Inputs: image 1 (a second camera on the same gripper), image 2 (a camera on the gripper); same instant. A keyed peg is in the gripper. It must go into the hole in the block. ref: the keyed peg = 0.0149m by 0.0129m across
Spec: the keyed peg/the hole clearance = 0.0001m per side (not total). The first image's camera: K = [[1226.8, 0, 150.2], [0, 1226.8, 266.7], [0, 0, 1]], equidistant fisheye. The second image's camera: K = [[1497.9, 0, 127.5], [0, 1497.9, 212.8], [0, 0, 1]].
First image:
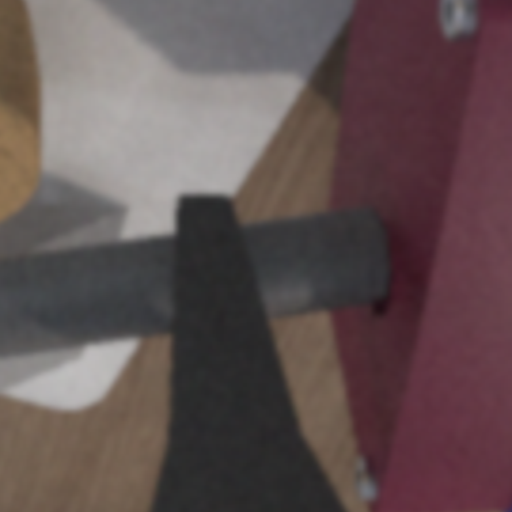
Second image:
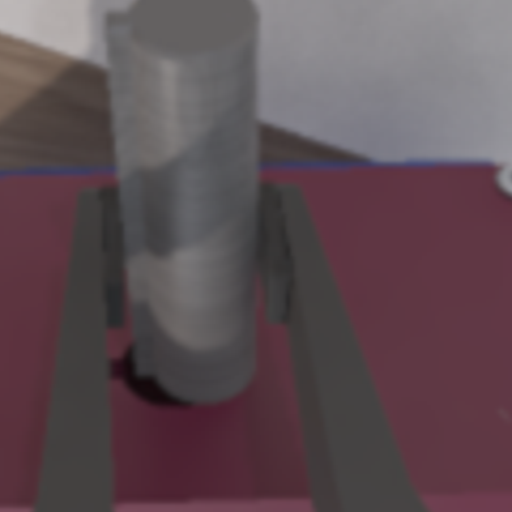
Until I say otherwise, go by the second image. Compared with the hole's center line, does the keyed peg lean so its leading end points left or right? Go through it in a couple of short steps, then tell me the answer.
Leading end at (204,363)
50 mm back along its center line: (194,67)
If it were straight, that would be at (221,31)
The difference has a component of 26.3 px left
At about 9.93 px/mm, that's 26.3 / 9.93 = 2.6 mm
Its back end leans asin(2.6 / 50) = 3° that way, so its leading end points right
So: right
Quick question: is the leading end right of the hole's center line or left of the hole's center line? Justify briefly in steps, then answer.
Leading end at (204,363), hole at (171,368)
Gap along the axis ≈ 0.9 mm
Pushed straight in, it lands at (204,368)
Its miss has a component of 32.6 px right
Scale that way ≈ 8.02 px/mm
Offset = 32.6 / 8.02 = 4.1 mm
So: right
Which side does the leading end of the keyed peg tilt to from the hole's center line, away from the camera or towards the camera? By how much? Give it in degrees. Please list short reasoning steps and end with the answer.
If it were straight, the keyed peg would be seen about 42° from end-on
It's seen about 36° from end-on
Its back end leans 42 - 36 = 6° towards the camera, so its leading end points away from the camera
So: 6 deg away
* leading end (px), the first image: (378,251)
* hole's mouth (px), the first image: (381,272)
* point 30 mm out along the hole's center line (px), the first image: (169,275)
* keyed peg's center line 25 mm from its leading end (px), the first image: (202,276)
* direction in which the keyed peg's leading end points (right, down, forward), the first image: [0.99, -0.14, 0.08]
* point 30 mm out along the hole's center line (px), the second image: (177,186)
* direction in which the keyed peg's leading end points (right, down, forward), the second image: [0.06, 0.66, 0.75]
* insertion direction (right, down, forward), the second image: [0.00, 0.74, 0.67]
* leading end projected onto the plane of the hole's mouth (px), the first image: (385,250)
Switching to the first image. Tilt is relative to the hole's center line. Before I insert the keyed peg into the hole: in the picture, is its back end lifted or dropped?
Dropped
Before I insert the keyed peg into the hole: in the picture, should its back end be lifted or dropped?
Lifted
